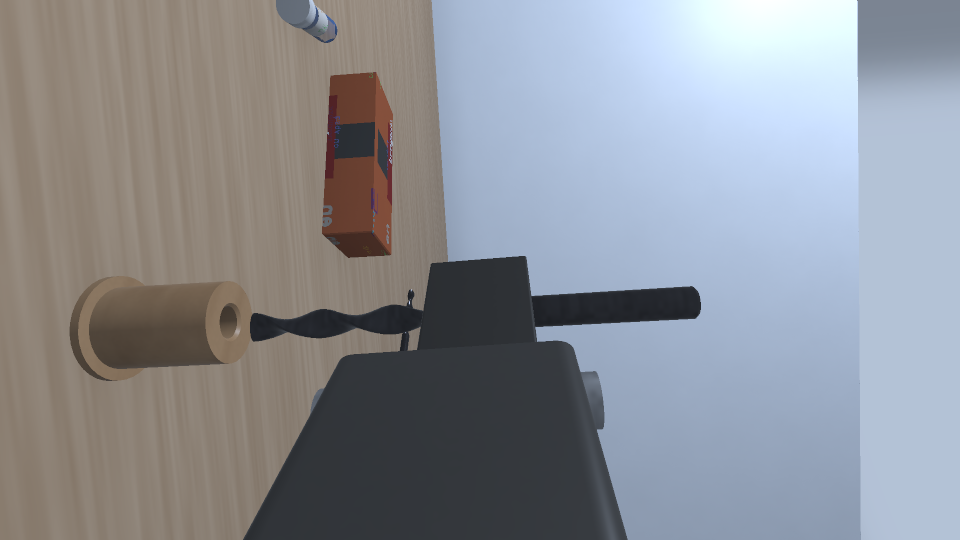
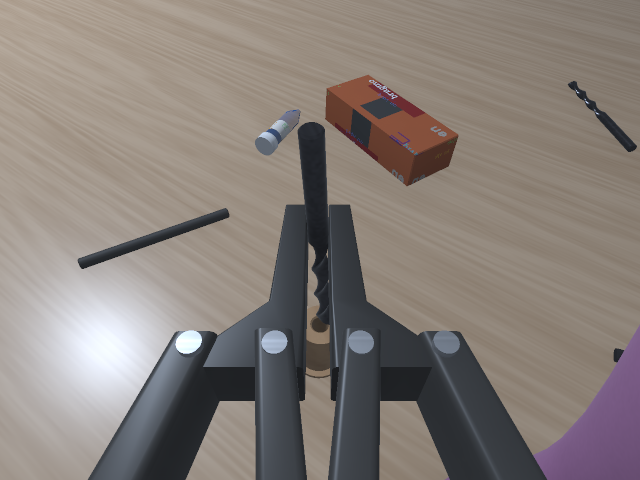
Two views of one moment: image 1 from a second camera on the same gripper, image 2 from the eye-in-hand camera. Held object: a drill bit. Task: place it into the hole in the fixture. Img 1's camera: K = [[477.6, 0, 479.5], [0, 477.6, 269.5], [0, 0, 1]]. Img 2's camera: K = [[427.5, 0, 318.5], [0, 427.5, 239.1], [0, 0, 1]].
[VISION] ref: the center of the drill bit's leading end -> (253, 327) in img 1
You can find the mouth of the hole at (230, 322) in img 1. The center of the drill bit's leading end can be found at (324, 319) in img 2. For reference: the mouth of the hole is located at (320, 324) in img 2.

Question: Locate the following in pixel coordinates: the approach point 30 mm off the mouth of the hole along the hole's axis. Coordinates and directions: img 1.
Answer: (397, 313)
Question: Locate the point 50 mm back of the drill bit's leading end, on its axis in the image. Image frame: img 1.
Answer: (534, 311)
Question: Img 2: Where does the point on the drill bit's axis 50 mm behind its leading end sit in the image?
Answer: (317, 217)
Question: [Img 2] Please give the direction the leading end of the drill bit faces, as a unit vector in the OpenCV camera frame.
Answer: [0.04, 0.62, 0.79]
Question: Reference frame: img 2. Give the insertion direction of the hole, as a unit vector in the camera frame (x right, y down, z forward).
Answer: [-0.03, 0.67, 0.75]
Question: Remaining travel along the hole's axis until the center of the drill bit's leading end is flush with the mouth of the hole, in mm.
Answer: 4.0 mm
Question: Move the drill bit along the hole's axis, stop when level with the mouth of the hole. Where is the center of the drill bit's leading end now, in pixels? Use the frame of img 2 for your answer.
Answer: (323, 325)
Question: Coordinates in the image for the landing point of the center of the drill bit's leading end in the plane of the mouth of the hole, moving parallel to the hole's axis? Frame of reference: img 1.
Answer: (232, 328)
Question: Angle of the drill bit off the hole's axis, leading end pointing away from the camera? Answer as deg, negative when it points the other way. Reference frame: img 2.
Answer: 4
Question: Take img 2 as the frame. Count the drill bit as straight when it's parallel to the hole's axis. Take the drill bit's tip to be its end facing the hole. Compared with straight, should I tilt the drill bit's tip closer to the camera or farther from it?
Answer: Closer to the camera.
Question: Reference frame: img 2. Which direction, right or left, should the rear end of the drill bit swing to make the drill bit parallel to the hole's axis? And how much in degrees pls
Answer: Right, 4°
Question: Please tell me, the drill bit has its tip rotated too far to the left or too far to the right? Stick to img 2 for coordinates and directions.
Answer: Too far to the right.
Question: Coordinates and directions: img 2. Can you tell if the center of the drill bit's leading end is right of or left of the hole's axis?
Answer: Right
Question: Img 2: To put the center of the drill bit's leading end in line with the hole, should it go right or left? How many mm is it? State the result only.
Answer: Left, 1.1 mm
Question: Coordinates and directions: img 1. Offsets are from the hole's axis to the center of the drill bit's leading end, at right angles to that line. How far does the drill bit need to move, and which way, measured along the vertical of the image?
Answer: 1.2 mm toward the top
